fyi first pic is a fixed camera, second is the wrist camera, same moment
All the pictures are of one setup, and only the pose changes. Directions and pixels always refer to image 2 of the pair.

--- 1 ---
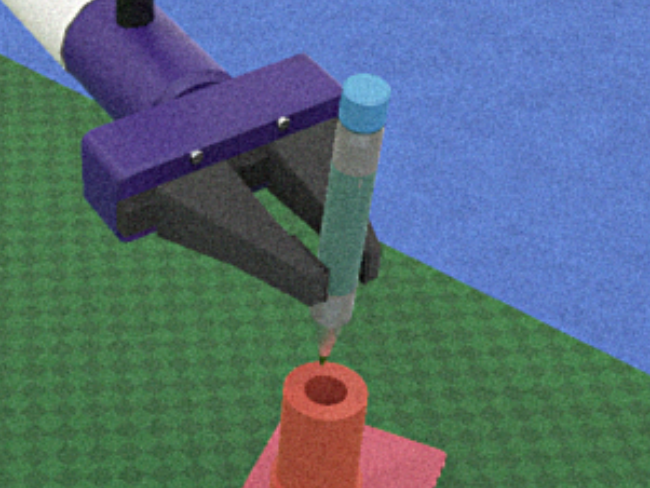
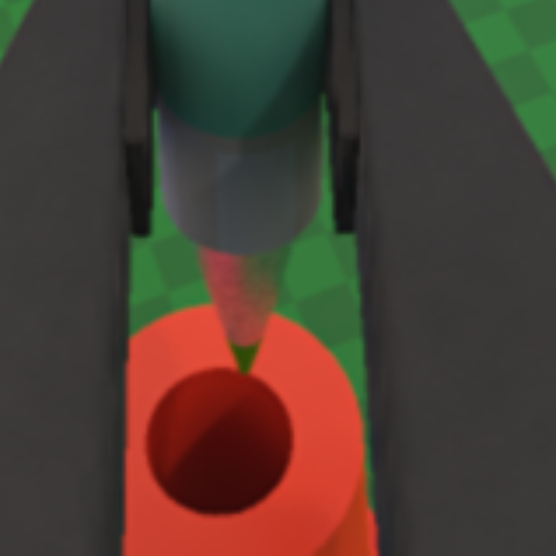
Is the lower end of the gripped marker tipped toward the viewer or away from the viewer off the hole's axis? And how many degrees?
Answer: Toward, 7.4°

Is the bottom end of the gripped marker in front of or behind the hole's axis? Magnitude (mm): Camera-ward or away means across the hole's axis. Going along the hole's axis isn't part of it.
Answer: 0 mm

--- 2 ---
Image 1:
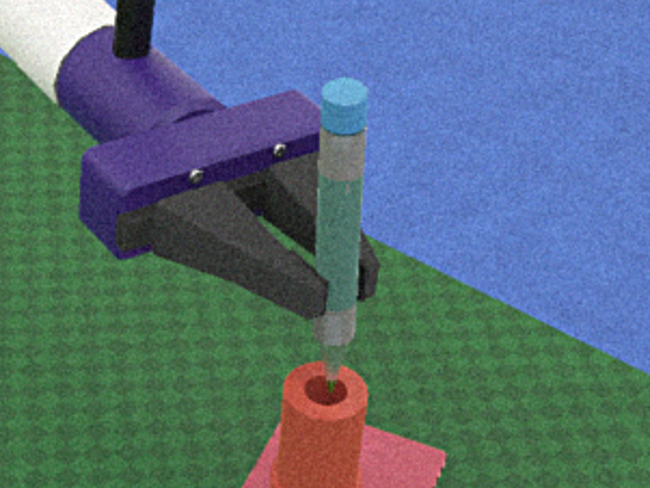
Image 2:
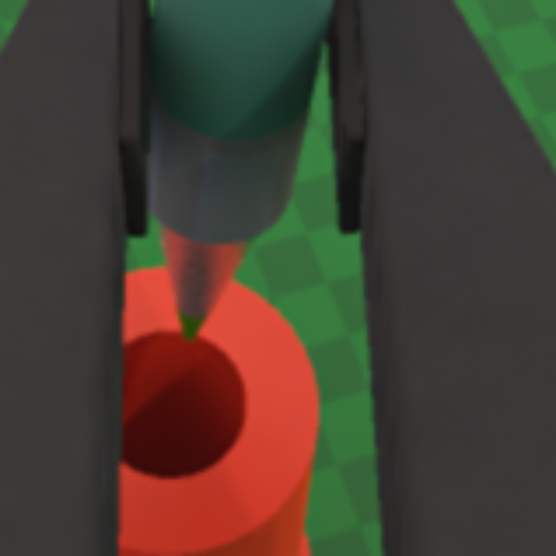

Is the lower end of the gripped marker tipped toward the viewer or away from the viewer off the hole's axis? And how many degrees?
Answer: Toward, 0.6°

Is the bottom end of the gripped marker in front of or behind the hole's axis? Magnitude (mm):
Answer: Behind, 5 mm

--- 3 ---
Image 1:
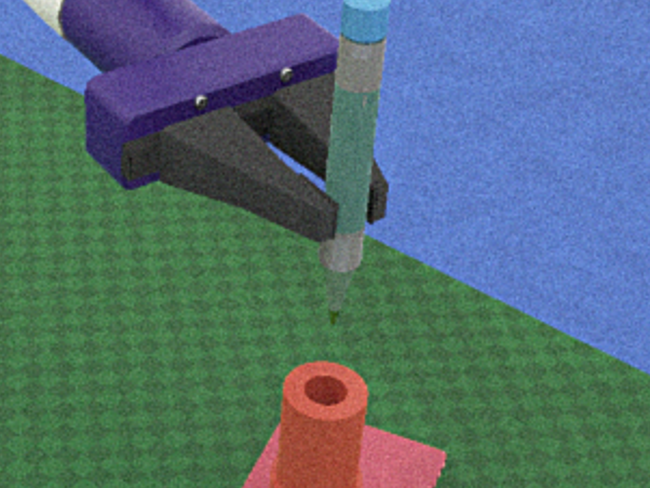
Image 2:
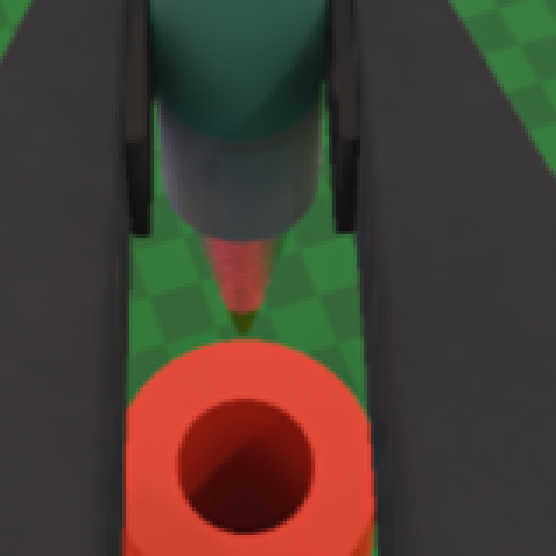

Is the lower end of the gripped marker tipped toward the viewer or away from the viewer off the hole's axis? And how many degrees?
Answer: 0.0°

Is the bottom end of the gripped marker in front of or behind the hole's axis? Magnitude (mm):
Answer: 0 mm

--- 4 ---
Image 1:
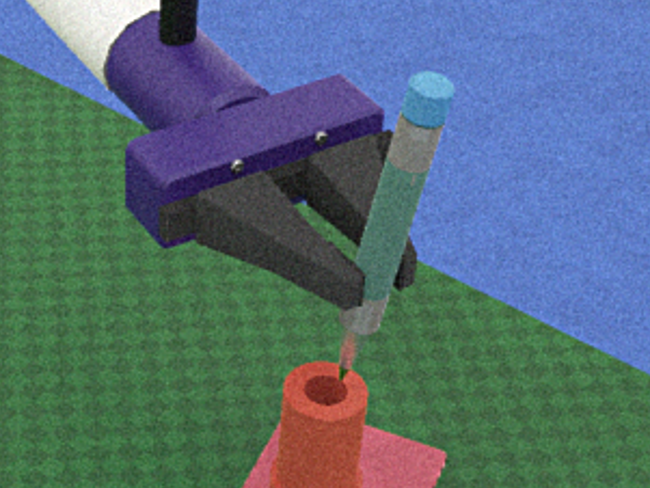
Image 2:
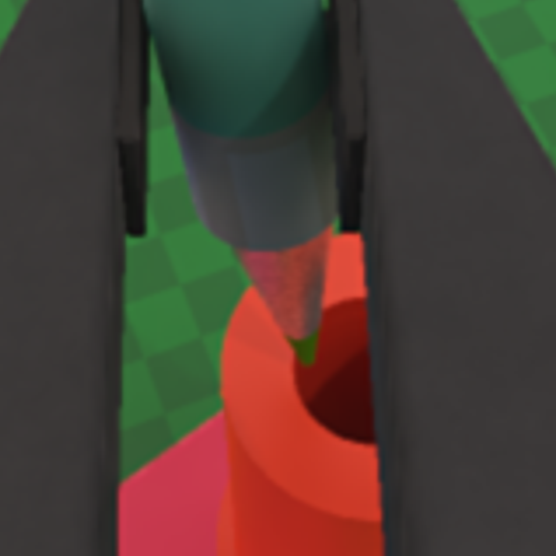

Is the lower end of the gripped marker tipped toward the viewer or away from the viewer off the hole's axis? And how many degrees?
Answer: Toward, 5.0°

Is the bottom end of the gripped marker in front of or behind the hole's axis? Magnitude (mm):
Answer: In front, 1 mm

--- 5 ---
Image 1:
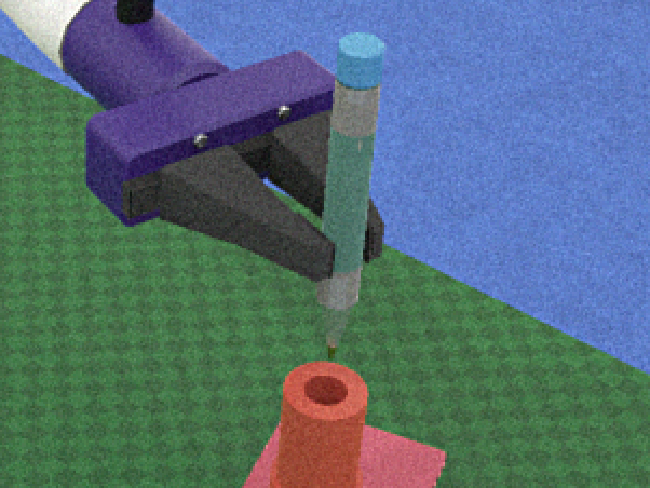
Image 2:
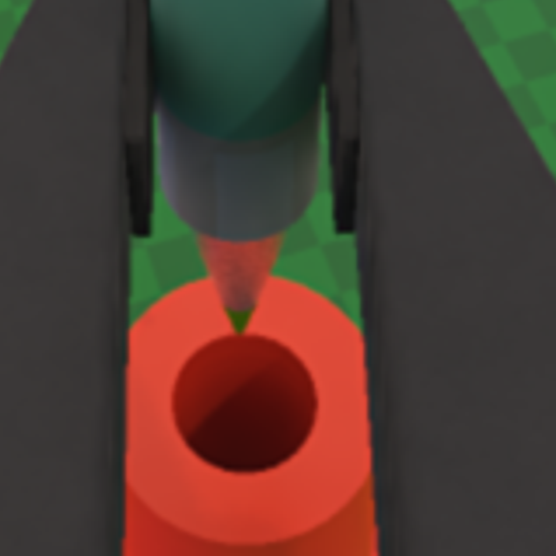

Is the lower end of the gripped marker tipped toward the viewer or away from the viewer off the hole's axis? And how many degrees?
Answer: 0.0°

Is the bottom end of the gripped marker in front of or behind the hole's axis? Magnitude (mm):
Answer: Behind, 1 mm
